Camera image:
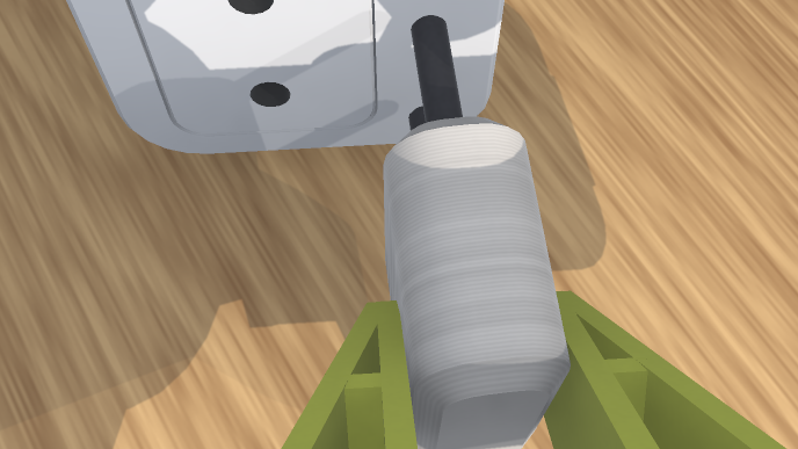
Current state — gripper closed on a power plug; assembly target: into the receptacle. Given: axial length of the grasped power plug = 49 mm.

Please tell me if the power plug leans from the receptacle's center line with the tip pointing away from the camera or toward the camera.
toward
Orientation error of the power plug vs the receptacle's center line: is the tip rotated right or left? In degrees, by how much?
left, 4°
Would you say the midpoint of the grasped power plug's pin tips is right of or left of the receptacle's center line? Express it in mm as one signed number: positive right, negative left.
21.3
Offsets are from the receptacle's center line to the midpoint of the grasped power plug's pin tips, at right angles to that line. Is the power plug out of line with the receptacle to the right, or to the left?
right
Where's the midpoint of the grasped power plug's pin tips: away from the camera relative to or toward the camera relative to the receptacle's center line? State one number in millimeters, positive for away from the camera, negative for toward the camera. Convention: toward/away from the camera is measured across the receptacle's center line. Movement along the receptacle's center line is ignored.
0.5
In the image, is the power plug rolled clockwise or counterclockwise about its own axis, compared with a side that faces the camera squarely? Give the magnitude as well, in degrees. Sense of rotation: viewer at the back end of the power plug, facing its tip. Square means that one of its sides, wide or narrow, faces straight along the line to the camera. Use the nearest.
clockwise, 7°
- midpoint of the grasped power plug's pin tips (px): (425, 71)
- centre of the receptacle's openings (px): (261, 49)
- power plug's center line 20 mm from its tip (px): (447, 207)
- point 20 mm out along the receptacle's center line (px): (261, 181)
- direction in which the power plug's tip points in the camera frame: [-0.12, -0.93, 0.36]
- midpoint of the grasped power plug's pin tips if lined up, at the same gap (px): (261, 75)
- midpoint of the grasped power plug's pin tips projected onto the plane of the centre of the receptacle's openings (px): (423, 46)
